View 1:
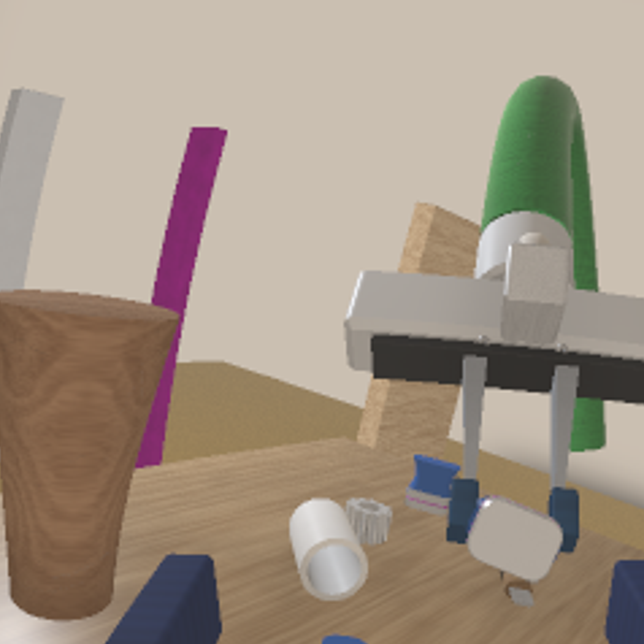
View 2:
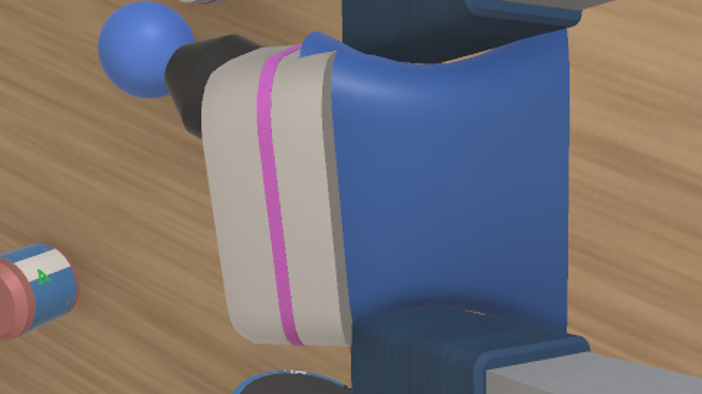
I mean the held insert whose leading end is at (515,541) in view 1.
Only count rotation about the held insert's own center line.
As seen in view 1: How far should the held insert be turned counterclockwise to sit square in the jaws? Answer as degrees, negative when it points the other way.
18
